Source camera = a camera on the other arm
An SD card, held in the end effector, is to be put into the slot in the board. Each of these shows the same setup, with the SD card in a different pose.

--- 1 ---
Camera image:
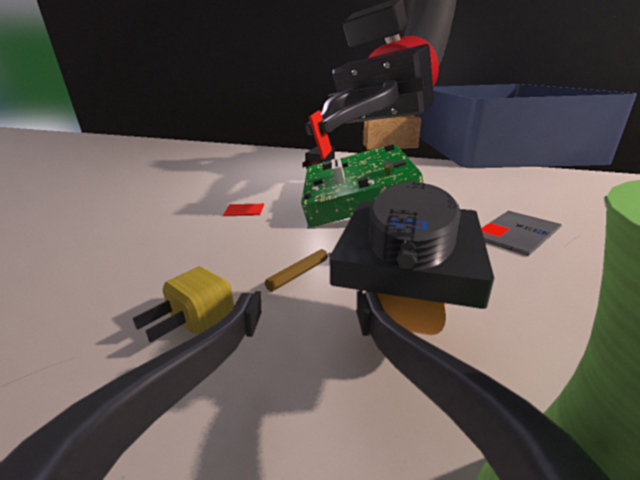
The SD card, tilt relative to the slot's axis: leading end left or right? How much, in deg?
right, 2°

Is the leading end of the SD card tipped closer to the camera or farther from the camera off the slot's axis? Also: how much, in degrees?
closer, 1°
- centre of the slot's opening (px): x=336, y=163
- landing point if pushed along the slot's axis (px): x=330, y=167
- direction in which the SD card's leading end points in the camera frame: [0.30, 0.86, 0.42]

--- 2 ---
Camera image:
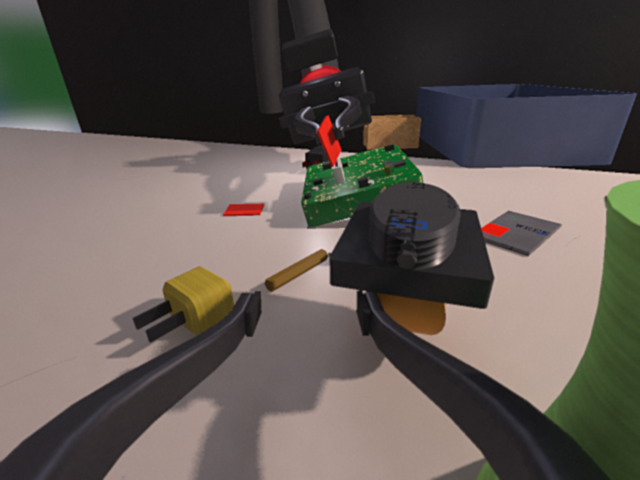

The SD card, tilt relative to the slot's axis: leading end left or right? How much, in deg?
right, 7°

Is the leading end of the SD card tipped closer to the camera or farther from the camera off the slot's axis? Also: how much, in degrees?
farther, 13°
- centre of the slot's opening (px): x=336, y=163
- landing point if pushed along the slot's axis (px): x=337, y=163
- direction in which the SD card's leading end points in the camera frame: [0.37, 0.70, 0.61]

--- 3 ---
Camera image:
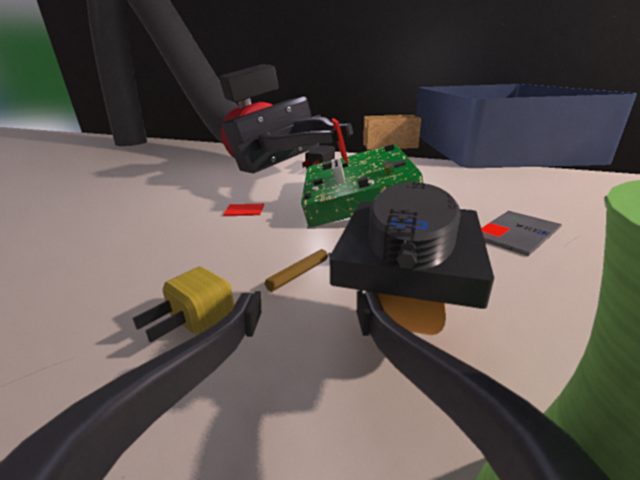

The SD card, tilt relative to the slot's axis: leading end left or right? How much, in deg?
right, 1°

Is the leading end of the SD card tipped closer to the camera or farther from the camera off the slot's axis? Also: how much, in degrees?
0°
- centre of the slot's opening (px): x=336, y=163
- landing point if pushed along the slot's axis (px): x=345, y=161
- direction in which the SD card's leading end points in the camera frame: [0.28, 0.85, 0.44]

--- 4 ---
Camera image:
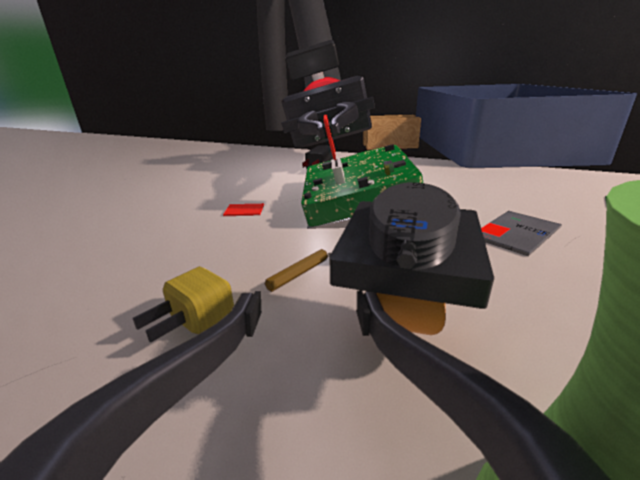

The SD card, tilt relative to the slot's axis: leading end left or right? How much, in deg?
0°

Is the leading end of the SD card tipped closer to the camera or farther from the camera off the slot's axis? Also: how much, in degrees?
0°
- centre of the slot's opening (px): x=336, y=163
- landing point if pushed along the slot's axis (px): x=336, y=163
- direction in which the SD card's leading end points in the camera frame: [0.26, 0.86, 0.44]

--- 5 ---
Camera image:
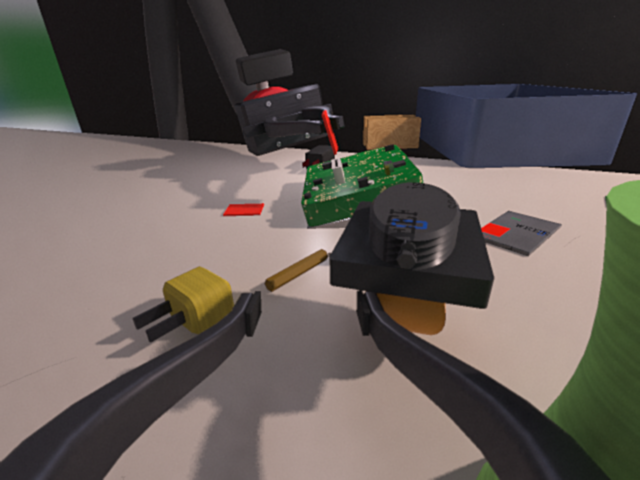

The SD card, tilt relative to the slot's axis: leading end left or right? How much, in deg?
right, 3°

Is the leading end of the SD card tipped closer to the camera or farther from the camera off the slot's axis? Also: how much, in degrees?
0°
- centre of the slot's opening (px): x=336, y=163
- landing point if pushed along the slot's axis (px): x=338, y=161
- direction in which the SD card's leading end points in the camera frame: [0.32, 0.85, 0.43]

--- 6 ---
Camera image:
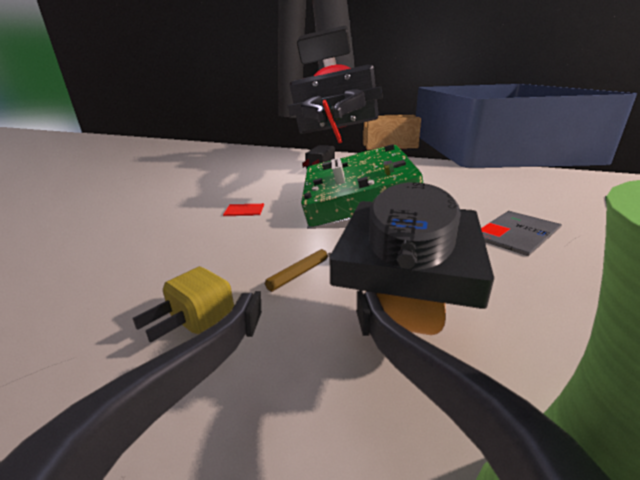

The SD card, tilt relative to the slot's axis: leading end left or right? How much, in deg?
right, 9°

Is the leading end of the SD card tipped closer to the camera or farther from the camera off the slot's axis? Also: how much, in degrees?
0°
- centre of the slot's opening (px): x=336, y=163
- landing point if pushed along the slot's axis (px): x=344, y=159
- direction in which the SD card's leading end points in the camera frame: [0.41, 0.82, 0.41]

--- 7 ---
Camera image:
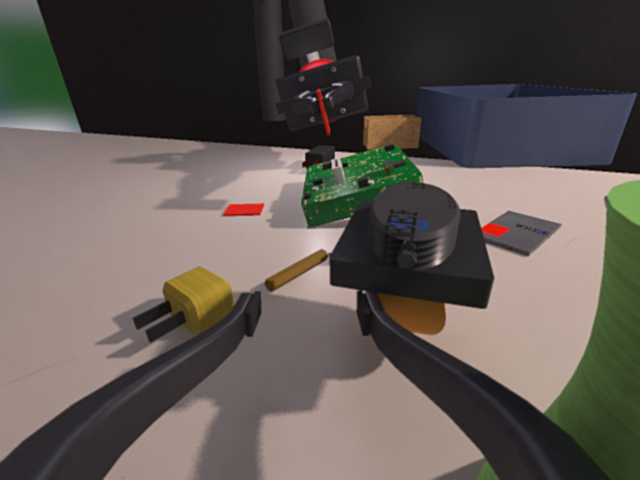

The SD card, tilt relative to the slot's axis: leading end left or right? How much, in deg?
0°

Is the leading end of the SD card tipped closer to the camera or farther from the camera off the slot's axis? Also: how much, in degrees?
0°
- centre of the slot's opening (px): x=336, y=163
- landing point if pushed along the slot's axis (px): x=336, y=163
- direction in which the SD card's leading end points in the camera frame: [0.26, 0.86, 0.44]

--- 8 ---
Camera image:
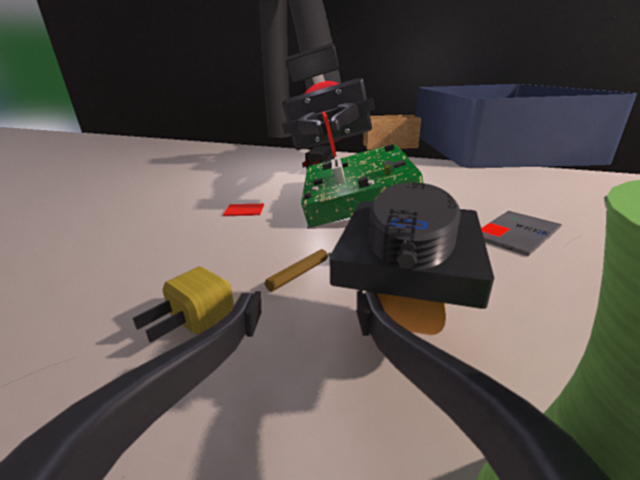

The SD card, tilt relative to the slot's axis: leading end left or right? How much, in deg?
0°

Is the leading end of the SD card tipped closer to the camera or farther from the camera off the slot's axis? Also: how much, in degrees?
farther, 3°
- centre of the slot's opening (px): x=336, y=163
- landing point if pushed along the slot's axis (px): x=336, y=162
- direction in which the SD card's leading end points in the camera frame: [0.26, 0.84, 0.48]
